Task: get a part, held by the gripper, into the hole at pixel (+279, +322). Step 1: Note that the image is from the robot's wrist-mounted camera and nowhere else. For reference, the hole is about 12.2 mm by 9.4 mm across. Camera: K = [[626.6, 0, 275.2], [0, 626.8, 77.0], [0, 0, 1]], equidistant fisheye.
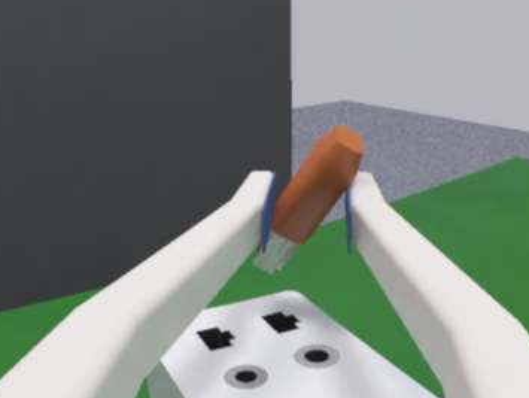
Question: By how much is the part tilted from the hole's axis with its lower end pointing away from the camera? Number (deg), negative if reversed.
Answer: 21
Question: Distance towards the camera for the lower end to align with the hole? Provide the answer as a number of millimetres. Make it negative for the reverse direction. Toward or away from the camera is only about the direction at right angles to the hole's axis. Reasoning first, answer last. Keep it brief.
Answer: Lower end at [265, 257], hole at [279, 322]
Gap along the axis ≈ 18.5 mm
Pushed straight in, it lands at [266, 311]
Its miss has a component of 11.4 px further from the camera
Scale that way ≈ 1.57 px/mm
Offset = 11.4 / 1.57 = 7.3 mm
Answer: 7.3
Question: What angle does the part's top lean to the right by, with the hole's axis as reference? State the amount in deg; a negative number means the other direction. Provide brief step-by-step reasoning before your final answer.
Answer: Lower end at [265, 257]
30 mm back along its center line: [315, 188]
If it were straight, that would be at [263, 161]
The difference has a component of 50.6 px to the right
At about 3.57 px/mm, that's 50.6 / 3.57 = 14.2 mm
Its top leans asin(14.2 / 30) = 28° that way, so its lower end points to the left
Answer: 28
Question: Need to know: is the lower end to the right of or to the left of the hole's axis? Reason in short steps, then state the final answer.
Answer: Lower end at [265, 257], hole at [279, 322]
Gap along the axis ≈ 18.5 mm
Pushed straight in, it lands at [266, 311]
Its miss has a component of 13.5 px to the left
Scale that way ≈ 3.3 px/mm
Offset = 13.5 / 3.3 = 4.1 mm
Answer: left
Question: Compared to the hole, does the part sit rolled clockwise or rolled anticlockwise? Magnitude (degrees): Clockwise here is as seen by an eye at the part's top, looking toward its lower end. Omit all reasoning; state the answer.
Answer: clockwise, 32°
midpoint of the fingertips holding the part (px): [310, 190]
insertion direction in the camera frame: [0.01, 0.99, 0.13]
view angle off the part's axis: 51°
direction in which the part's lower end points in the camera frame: [-0.47, 0.78, 0.41]
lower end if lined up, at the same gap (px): [279, 267]
